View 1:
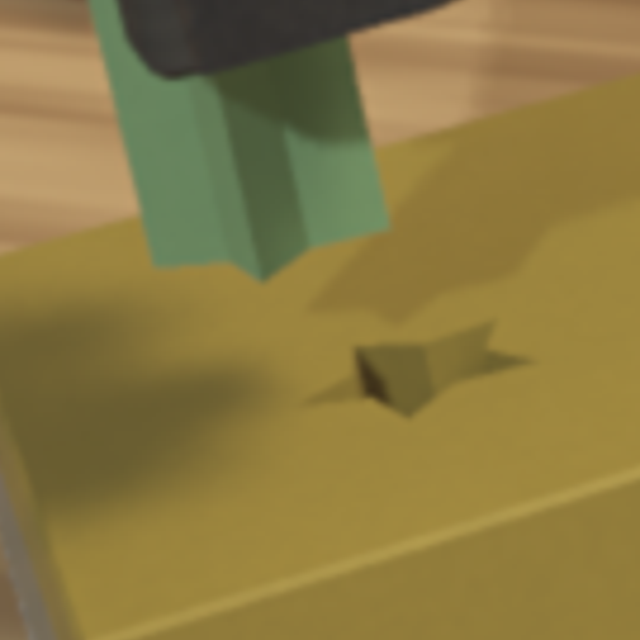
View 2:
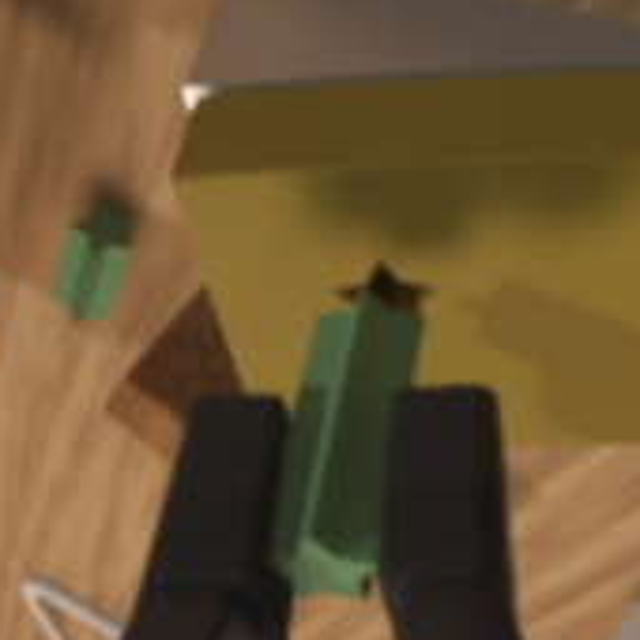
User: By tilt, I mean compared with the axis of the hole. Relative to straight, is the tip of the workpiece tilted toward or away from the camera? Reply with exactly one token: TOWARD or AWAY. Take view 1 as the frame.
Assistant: AWAY
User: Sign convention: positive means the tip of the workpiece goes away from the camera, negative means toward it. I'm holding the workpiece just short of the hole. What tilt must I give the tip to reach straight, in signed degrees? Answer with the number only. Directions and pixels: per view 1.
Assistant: -4
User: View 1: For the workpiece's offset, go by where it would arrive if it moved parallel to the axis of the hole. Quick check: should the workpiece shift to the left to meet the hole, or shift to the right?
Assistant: It should shift to the right.
